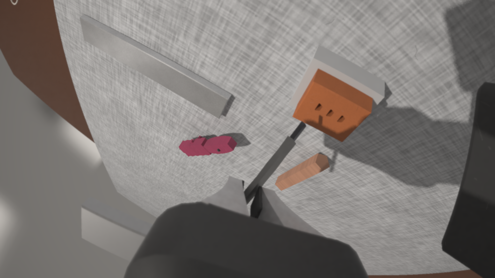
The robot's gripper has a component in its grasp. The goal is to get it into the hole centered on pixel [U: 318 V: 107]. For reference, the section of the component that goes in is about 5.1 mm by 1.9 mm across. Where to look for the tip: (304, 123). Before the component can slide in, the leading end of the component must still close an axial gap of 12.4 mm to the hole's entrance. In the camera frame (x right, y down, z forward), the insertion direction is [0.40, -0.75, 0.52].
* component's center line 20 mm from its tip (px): (278, 157)
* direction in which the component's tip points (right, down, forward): [0.62, -0.79, 0.00]
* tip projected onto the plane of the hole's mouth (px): (310, 105)
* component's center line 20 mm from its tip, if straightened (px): (291, 158)
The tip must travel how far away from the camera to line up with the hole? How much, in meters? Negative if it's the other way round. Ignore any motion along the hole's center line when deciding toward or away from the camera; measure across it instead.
-0.001
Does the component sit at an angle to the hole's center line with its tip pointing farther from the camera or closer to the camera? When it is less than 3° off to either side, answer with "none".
closer
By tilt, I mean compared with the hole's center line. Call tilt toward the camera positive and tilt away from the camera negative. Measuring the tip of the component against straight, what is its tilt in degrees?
+28°
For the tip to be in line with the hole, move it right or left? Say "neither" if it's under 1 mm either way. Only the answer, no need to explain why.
right
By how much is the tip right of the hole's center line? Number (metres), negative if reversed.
-0.004
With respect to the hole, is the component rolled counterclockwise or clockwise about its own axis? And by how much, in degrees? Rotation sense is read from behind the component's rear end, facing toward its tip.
Can't tell exactly from this view: somewhere between 19° counterclockwise and 52° counterclockwise. I'd look again from closer, or from another side.
